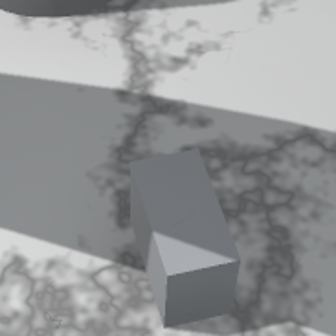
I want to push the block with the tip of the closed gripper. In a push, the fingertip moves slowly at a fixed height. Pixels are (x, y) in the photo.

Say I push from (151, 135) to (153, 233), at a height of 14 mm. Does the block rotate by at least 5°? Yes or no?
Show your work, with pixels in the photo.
In the photo, it goes mostly down.
The center of mass is at (180, 238).
The push's line passes left of the center of mass.
Pushing down, left of the center of mass, turns it counterclockwise.
Answer: Yes
